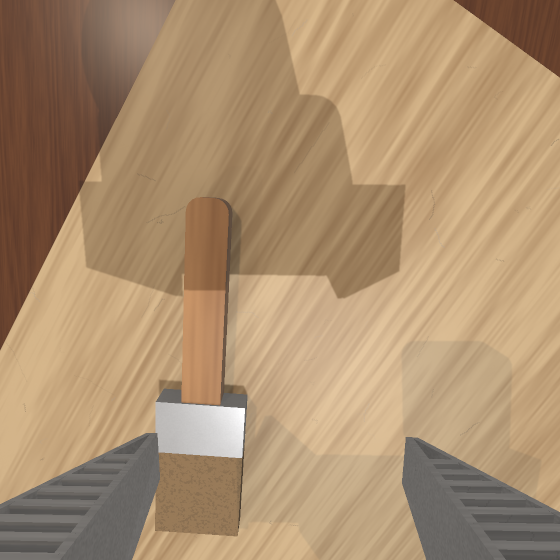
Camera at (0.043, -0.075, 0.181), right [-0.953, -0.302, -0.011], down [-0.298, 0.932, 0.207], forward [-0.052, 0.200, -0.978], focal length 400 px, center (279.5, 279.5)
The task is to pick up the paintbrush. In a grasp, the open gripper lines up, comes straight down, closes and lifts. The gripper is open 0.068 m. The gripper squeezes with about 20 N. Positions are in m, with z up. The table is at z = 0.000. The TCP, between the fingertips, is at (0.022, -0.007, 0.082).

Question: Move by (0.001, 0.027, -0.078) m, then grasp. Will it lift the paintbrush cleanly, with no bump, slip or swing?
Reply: No
